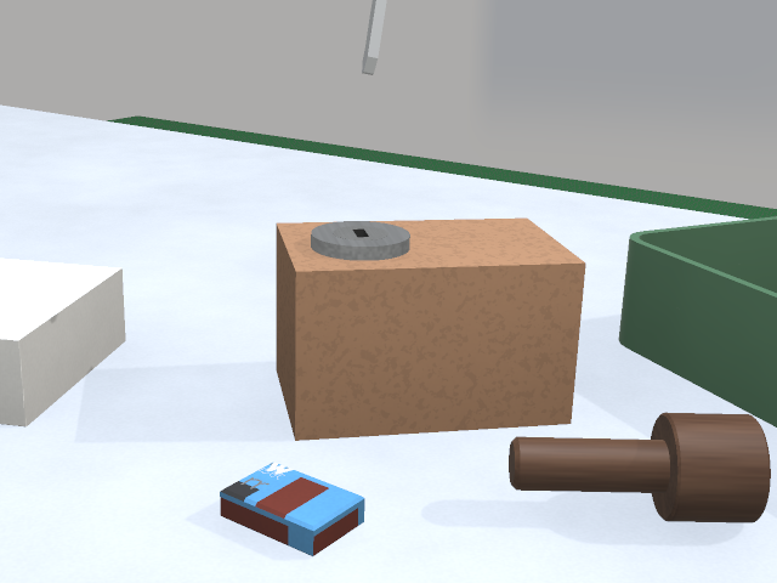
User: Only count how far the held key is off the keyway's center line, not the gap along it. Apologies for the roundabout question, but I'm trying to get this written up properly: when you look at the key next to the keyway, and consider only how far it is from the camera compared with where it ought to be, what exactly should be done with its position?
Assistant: Move it closer to the camera

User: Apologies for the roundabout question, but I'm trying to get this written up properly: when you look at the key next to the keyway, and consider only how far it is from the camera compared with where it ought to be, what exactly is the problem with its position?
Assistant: It's too far from the camera

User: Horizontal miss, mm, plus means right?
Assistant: 0.7 mm

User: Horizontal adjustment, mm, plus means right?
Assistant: -0.7 mm

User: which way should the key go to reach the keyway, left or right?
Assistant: left

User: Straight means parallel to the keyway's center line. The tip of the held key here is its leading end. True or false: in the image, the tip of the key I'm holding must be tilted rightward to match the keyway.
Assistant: True

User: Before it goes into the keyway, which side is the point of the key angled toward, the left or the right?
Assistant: It's angled toward the left.

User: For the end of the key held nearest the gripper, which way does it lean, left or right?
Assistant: right

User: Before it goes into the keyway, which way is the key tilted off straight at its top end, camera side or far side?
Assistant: Far side

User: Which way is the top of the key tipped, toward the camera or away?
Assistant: away

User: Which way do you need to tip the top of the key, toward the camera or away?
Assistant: toward
